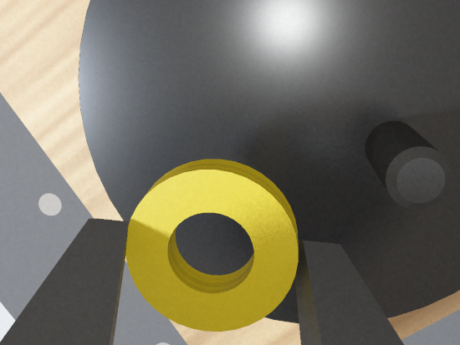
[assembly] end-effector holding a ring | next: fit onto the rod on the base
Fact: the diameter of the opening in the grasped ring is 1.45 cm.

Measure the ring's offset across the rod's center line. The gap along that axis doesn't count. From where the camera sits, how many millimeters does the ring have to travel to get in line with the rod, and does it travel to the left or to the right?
38 mm, to the right

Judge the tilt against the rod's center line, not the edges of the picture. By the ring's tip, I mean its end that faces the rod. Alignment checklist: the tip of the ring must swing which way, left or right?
left
